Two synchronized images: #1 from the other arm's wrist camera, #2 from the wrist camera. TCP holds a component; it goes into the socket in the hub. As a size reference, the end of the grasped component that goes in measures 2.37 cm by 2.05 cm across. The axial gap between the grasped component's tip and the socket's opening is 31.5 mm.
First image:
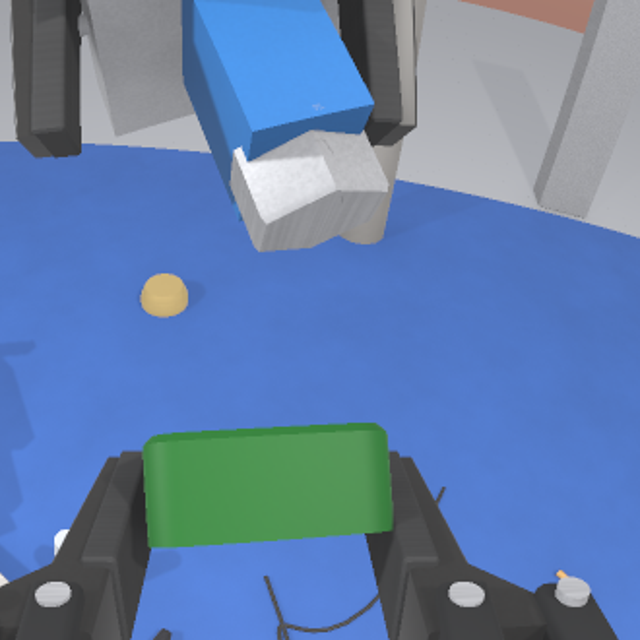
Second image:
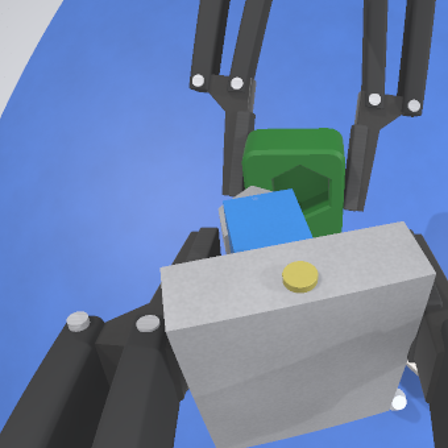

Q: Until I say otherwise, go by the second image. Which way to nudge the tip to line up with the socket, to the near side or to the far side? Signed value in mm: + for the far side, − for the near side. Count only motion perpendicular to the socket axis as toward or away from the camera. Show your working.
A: The second image: tip at (254,215), socket at (300,194)
The first image: tip at (322,221), socket at (243,439)
Let g be the gap along the axis, d the offset away from the second image's camera, and s the offset to the right in the second image
s ≈ -14.5 mm
In the second image it looks 6.7 mm out along the axis: 0.62 g + 0.78 d + 0.05 s = 6.7
In the first image it looks 32.8 mm out along the axis: 1.0 g - 0.09 d = 32.8
Solving: g = 31.4 mm, d = -15.4 mm
Answer: +15.4
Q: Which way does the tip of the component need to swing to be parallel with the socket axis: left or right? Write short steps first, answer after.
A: Tip at (254,215)
50 mm back along its center line: (298,358)
If it were straight, that would be at (235,364)
The difference has a component of 62.4 px right
At about 4.49 px/mm, that's 62.4 / 4.49 = 13.9 mm
Its tail end leans asin(13.9 / 50) = 16° that way, so its tip points left
Answer: Right
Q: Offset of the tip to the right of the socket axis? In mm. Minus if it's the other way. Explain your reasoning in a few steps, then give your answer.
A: Tip at (254,215), socket at (300,194)
Gap along the axis ≈ 31.5 mm
Pushed straight in, it lands at (262,156)
Its miss has a component of 40.6 px left
Scale that way ≈ 2.8 px/mm
Offset = 40.6 / 2.8 = 14.5 mm
Answer: -14.5
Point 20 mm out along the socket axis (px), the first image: (236,323)
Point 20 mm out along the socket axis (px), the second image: (299,230)
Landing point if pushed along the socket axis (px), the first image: (340,424)
